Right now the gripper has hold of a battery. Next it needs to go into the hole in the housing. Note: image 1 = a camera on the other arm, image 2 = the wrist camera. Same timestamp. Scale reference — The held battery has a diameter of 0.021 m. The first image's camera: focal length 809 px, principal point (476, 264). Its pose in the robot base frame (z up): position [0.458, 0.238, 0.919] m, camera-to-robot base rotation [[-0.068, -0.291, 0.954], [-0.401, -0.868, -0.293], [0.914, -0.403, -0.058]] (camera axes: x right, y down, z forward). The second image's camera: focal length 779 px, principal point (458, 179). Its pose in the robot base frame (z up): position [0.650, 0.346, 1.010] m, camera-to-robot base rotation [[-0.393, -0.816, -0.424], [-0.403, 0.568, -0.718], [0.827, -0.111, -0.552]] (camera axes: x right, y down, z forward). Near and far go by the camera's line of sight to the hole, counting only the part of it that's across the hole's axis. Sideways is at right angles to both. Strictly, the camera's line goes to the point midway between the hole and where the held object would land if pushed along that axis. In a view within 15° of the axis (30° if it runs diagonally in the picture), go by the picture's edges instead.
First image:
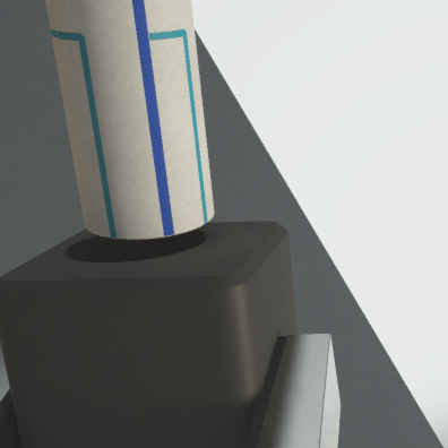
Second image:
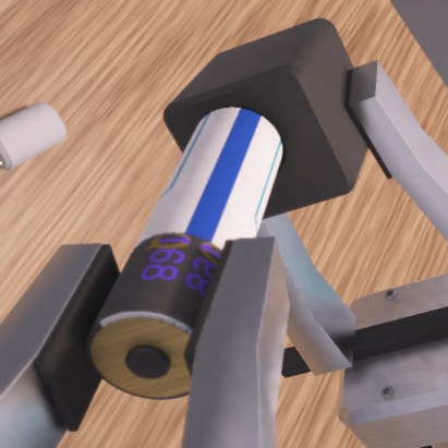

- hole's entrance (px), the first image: (137, 243)
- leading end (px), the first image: (151, 219)
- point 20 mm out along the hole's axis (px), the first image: (120, 127)
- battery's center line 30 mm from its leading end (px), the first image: (126, 41)
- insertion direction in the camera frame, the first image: [0.02, 0.96, 0.29]
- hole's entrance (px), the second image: (240, 147)
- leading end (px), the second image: (238, 144)
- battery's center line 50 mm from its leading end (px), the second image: (182, 280)
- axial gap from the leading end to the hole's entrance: 3.7 mm
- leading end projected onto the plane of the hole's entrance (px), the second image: (243, 138)
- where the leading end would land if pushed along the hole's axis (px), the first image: (154, 240)
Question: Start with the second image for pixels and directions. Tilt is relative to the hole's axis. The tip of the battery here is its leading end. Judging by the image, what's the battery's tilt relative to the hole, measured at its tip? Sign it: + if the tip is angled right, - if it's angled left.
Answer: -6°
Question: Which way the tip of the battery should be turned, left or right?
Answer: It should be turned to the right.
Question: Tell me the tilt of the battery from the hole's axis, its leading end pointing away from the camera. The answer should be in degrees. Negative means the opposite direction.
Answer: -1
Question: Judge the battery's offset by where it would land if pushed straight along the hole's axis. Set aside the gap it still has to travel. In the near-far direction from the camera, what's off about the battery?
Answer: It's too near the camera.
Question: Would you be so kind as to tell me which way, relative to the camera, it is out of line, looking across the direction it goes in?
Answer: Toward the camera
